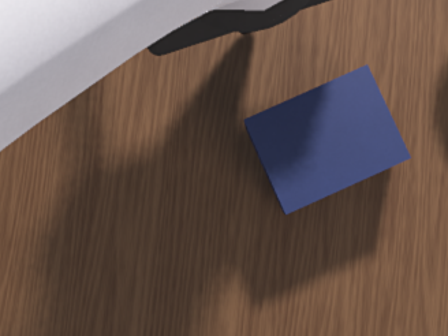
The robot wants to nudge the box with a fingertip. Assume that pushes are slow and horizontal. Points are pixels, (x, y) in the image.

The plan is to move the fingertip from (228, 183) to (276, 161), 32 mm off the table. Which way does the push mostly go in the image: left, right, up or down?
right

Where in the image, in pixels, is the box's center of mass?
(322, 142)

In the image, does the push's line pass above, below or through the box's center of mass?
Through it

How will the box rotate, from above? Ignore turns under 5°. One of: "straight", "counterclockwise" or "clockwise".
straight
